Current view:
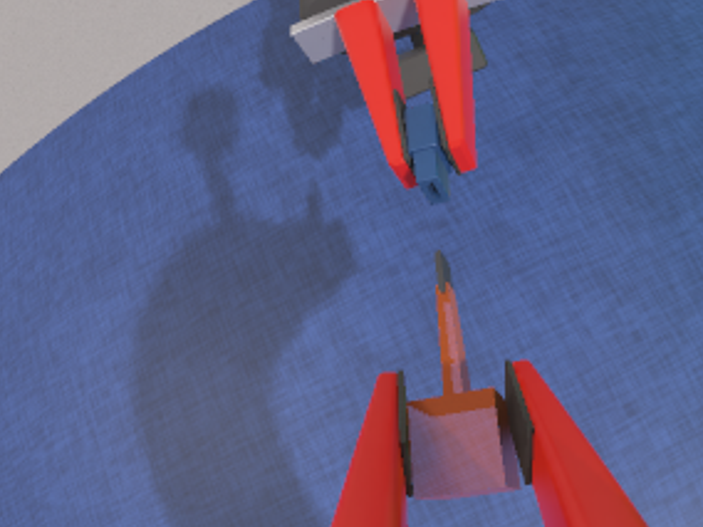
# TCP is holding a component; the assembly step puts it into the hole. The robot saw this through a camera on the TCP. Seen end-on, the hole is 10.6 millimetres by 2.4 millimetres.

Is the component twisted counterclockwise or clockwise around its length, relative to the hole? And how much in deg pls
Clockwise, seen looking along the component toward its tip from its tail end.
Can't tell exactly from this view: probably between 21 deg clockwise and 12 deg counterclockwise. A closer look or another angle would help.
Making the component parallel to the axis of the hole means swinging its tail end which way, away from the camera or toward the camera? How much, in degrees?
0 deg
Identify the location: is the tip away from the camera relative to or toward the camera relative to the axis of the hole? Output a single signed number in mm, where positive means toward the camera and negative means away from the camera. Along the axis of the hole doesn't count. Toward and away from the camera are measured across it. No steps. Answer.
0.0
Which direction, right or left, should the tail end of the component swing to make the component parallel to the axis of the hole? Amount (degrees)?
left, 1 deg
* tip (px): (441, 257)
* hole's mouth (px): (434, 191)
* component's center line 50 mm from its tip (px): (462, 428)
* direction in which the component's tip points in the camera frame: [-0.11, -0.97, 0.24]
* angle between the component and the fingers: 43 deg
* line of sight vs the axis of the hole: 57 deg
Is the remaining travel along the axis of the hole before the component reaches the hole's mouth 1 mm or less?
no
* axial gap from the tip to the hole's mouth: 22.6 mm
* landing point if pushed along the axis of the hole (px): (434, 191)
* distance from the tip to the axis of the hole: 0.0 mm
